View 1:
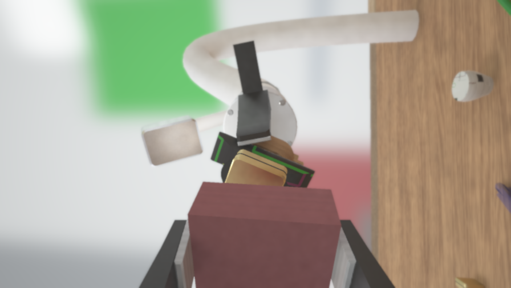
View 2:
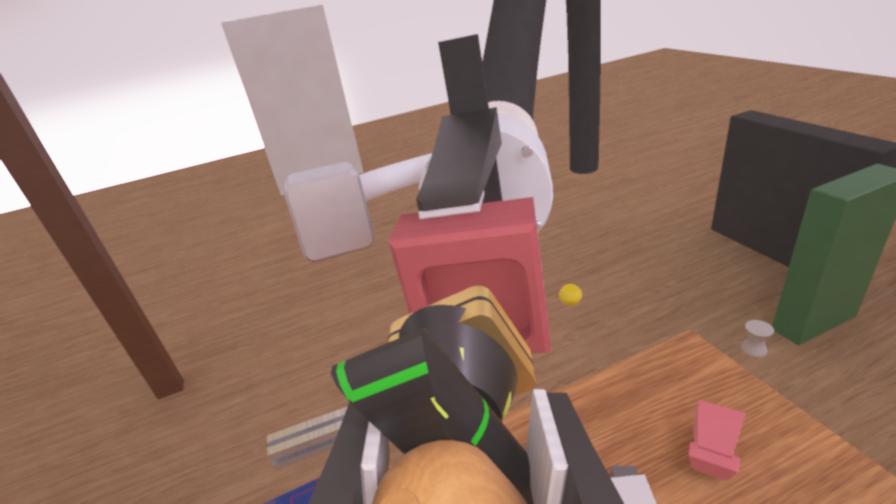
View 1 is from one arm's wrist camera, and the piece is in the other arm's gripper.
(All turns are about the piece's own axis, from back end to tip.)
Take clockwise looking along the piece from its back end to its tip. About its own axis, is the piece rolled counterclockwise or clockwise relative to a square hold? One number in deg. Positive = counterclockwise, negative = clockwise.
32
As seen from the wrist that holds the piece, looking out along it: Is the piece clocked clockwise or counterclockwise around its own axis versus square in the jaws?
Counterclockwise
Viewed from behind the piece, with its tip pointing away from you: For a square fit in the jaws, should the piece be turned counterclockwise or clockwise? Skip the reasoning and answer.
Clockwise
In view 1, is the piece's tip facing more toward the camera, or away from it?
Toward
